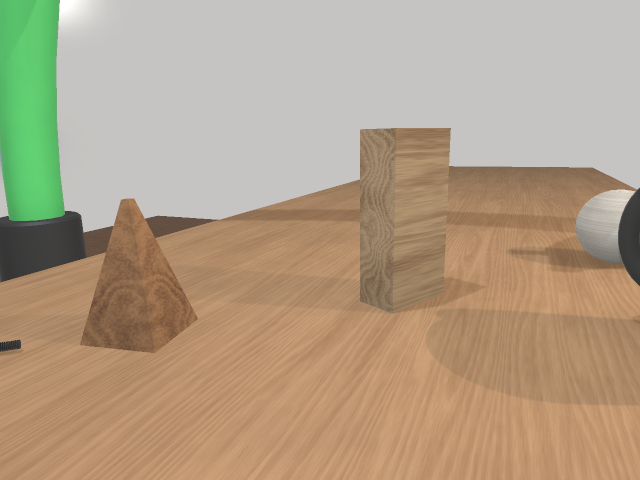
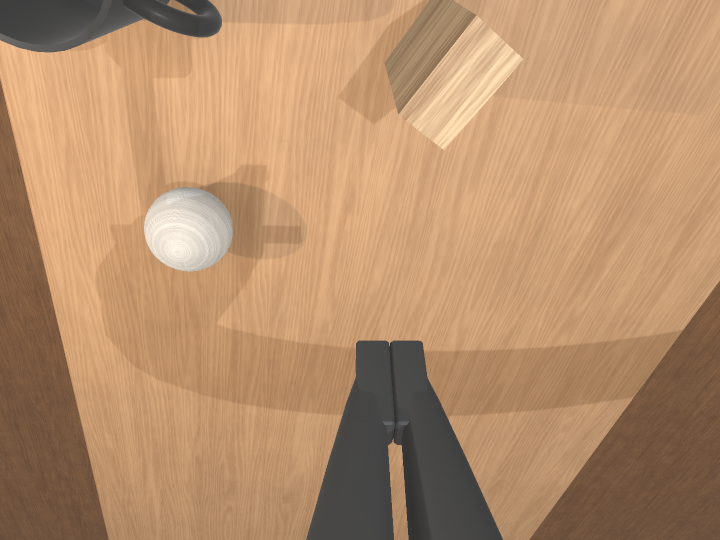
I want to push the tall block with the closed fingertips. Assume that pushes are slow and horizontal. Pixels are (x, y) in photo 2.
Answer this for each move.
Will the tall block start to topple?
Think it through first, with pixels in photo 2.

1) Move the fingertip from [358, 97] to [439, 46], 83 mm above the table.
Center of mass: [440, 61]
The push is 83 mm up, and the edge of the base is 16 mm past the center of mass.
Tipping takes table friction over about 0.2, and most tables have more.
Answer: Yes
